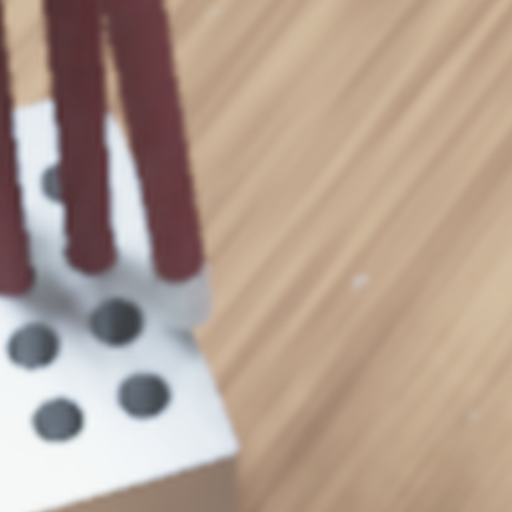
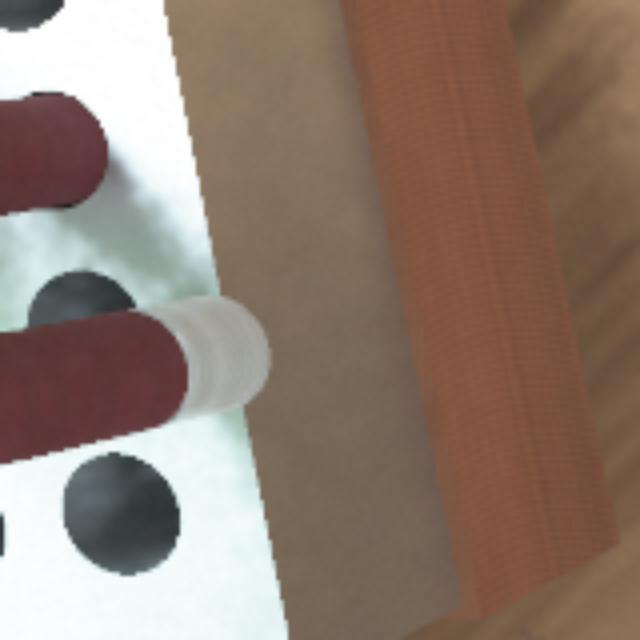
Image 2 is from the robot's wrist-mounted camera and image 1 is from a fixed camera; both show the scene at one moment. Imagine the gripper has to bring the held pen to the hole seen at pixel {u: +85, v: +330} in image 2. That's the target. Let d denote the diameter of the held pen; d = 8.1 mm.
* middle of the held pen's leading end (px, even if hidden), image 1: (187, 310)
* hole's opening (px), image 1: (117, 323)
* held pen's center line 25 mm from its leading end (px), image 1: (170, 213)
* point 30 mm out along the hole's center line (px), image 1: (109, 204)
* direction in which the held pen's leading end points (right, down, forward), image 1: [0.12, 0.36, 0.93]
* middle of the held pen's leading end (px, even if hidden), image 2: (219, 351)
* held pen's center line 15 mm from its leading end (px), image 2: (118, 373)
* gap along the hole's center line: 1.9 mm
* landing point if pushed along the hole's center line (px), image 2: (230, 348)
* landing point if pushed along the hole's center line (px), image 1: (187, 317)
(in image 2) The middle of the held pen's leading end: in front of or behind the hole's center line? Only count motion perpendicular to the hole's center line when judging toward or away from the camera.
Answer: in front
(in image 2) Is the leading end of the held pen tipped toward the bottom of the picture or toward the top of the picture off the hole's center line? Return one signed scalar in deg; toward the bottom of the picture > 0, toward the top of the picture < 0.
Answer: +2
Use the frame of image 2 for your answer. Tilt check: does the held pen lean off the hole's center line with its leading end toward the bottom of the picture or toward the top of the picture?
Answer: down
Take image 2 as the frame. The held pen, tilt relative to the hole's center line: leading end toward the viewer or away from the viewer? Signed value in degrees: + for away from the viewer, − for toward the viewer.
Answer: -4
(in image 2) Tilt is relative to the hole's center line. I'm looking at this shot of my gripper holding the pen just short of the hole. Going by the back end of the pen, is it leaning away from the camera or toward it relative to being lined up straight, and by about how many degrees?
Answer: Away from the camera, 4°
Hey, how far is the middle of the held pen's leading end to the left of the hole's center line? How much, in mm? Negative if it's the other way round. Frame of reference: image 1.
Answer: -10.5
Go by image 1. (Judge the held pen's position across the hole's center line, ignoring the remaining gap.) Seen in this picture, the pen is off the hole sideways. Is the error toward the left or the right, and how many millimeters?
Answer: Toward the right, 10.5 mm
